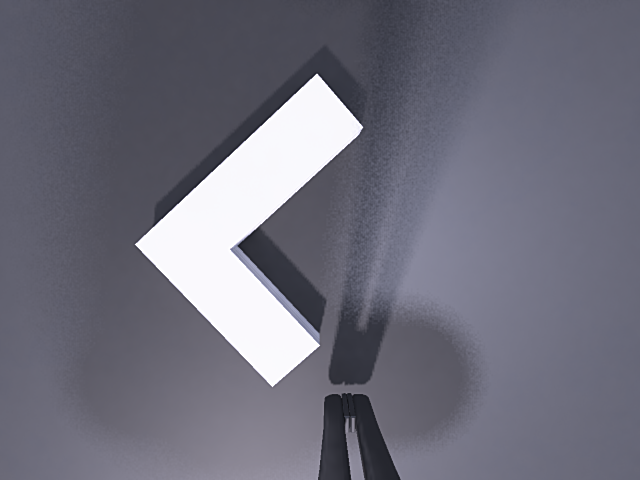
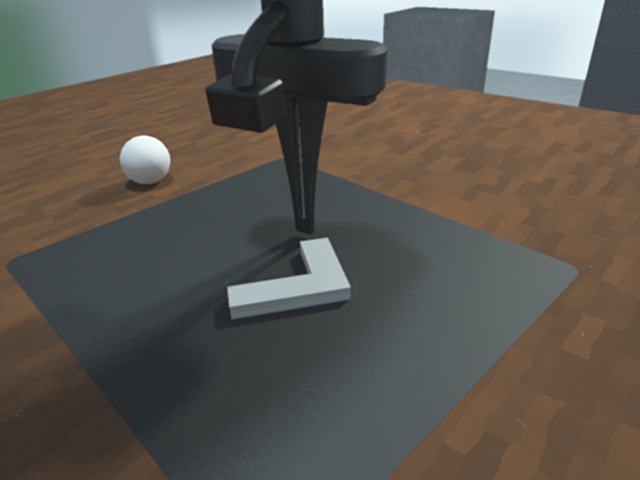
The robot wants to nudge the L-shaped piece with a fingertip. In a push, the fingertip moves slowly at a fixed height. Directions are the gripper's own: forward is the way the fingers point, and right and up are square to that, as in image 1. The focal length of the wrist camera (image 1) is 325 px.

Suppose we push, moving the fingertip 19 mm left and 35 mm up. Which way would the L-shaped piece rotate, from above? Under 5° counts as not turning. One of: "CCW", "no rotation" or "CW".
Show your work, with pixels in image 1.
The push goes from [346, 400] to [294, 309].
In image 1, it goes mostly up.
The center of mass is at [252, 233].
The push's line passes through the center of mass.
Pushing up, through the center of mass, slides it with almost no turn.
Answer: no rotation
